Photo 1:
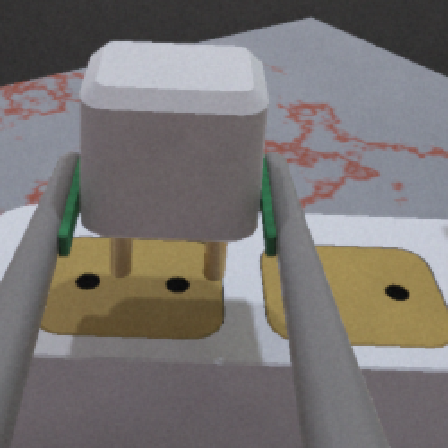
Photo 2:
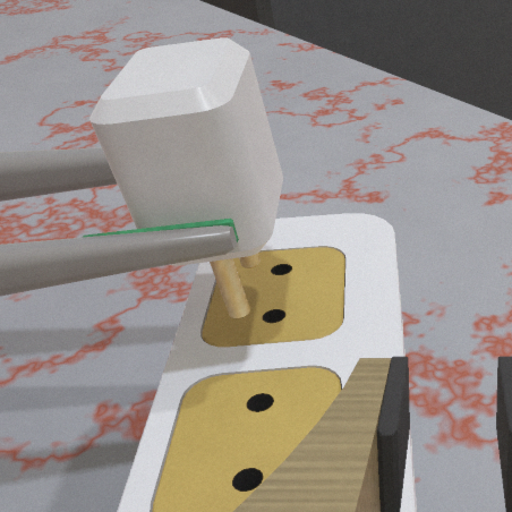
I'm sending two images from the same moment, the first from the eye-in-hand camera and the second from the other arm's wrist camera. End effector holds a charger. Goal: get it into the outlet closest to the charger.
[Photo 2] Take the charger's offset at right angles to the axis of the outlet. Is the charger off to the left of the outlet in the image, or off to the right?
It's off to the left.
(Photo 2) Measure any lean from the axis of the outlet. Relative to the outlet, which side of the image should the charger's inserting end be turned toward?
Left
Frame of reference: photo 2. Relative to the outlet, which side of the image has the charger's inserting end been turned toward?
Right
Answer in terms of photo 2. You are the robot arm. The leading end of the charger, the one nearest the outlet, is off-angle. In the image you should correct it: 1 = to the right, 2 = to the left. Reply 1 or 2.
2
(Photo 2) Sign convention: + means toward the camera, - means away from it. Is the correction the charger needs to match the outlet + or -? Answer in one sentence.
The correction is -.
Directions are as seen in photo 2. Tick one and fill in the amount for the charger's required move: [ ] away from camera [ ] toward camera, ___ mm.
Away from camera, 6.0 mm
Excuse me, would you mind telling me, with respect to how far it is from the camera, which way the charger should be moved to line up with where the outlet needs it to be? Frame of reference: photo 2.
Farther from the camera
